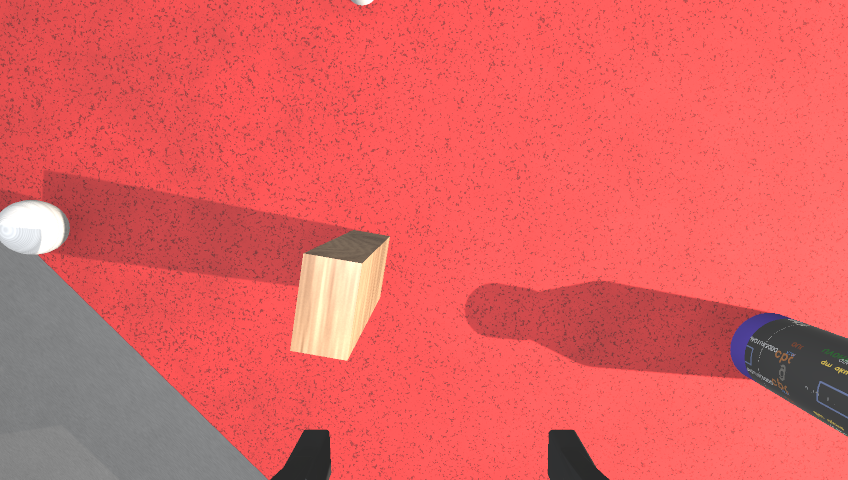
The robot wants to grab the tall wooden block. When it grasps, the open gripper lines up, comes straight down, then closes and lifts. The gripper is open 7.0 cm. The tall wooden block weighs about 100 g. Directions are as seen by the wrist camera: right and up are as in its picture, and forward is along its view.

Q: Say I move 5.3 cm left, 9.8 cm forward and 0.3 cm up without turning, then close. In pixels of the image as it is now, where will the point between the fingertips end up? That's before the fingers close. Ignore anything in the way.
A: [337, 357]

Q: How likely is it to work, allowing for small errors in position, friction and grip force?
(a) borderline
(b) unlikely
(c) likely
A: b

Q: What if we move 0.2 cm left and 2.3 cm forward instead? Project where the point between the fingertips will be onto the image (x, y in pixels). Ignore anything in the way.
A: [431, 421]

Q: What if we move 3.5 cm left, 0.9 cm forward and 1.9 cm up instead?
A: [335, 384]

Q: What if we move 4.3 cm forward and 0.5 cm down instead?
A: [434, 412]
